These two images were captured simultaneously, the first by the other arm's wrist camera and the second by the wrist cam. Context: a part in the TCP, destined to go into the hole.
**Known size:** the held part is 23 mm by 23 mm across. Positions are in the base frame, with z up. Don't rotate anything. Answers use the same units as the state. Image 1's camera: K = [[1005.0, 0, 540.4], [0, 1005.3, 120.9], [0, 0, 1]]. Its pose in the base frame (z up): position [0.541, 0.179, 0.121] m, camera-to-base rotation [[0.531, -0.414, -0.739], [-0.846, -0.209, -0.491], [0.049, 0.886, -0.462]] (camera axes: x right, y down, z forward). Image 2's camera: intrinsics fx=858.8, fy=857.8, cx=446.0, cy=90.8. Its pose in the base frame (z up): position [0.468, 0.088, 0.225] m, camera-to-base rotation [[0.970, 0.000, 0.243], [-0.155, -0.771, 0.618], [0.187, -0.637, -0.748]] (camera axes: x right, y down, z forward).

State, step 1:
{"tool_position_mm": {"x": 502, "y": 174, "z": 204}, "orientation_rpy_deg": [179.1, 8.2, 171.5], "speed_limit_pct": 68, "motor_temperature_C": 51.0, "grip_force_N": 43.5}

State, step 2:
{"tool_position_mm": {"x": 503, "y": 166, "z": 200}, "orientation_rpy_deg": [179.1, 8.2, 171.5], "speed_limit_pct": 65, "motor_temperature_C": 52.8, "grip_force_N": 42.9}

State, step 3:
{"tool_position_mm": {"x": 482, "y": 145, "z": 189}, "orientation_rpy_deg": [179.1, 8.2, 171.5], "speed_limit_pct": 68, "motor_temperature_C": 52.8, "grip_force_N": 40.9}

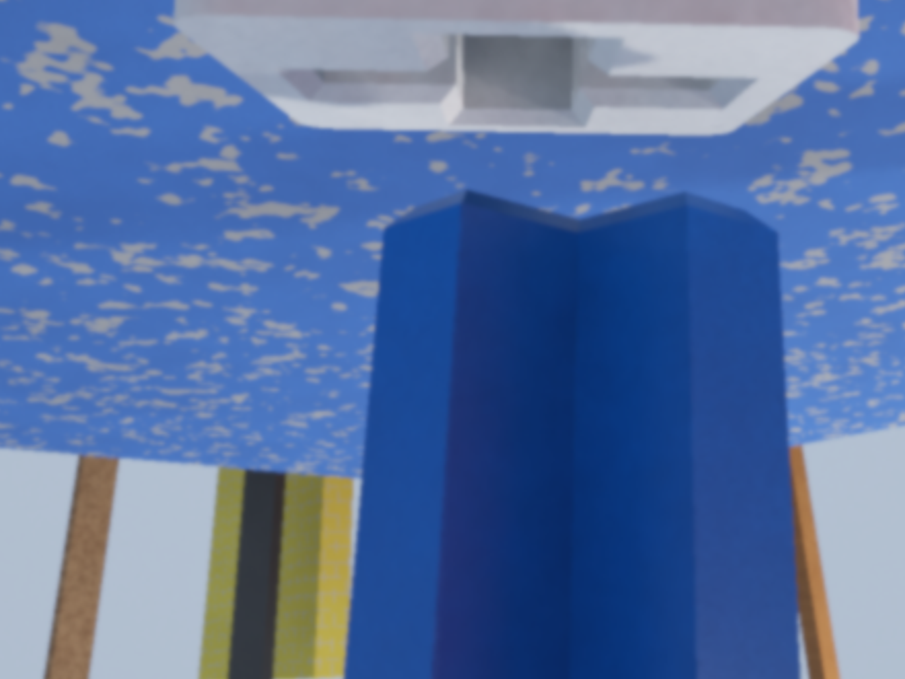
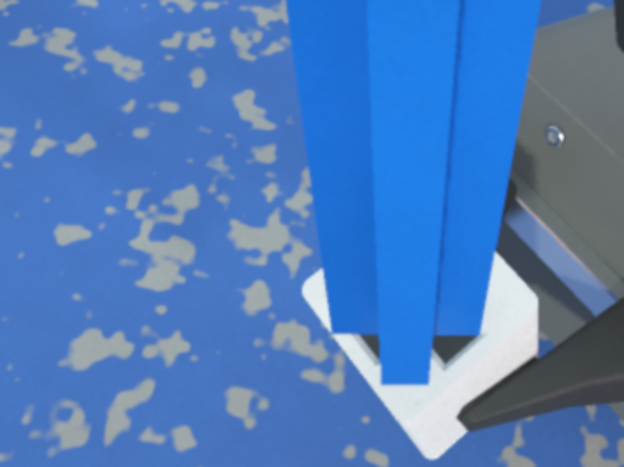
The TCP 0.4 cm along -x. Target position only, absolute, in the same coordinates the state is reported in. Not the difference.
{"x": 478, "y": 145, "z": 189}
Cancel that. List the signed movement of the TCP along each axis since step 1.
{"x": -20, "y": -29, "z": -15}
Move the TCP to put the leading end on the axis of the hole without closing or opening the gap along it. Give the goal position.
{"x": 484, "y": 151, "z": 190}
